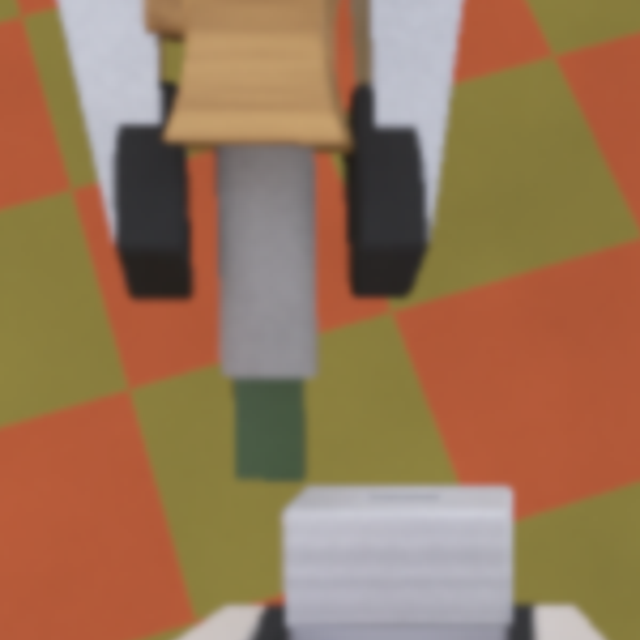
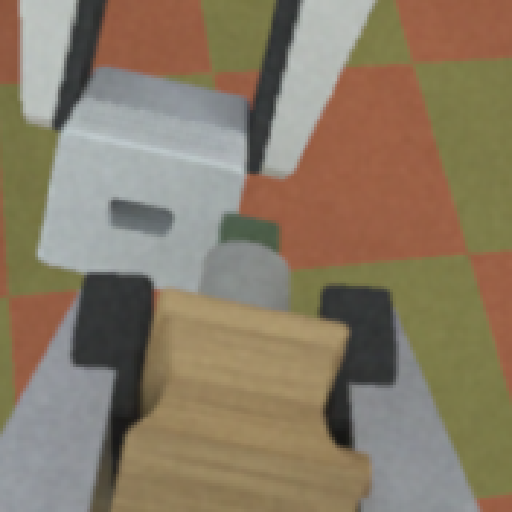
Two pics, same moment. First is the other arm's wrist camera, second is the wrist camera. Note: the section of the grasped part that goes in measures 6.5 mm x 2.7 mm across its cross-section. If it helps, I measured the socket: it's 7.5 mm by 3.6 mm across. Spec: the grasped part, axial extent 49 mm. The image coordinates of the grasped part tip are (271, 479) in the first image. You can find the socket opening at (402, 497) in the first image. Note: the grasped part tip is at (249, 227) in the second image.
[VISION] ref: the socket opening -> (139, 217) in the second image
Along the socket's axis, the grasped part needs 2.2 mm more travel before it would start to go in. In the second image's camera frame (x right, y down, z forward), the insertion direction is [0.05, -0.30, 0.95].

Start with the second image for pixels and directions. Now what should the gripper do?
Move the grasped part 12.3 mm to the left and 2.2 mm away from the viewer. Then slide it straight in.
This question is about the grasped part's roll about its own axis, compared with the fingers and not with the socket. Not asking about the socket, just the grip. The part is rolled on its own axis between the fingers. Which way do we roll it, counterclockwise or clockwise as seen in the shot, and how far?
Counterclockwise, 9°
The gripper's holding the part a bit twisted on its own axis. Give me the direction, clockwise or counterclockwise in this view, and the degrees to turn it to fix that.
Counterclockwise, 9°
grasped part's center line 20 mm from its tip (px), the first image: (267, 263)
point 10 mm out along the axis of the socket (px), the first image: (400, 393)
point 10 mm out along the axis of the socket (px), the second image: (127, 259)
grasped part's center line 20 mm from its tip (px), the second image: (242, 321)
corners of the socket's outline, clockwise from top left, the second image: (109, 196), (174, 211), (168, 238), (104, 224)
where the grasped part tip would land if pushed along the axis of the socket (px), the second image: (250, 218)
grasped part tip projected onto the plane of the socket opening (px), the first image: (272, 501)
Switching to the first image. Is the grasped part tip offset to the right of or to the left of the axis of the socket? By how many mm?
left, 12.4 mm
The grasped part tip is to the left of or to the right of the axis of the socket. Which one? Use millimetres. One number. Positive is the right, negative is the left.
-12.4
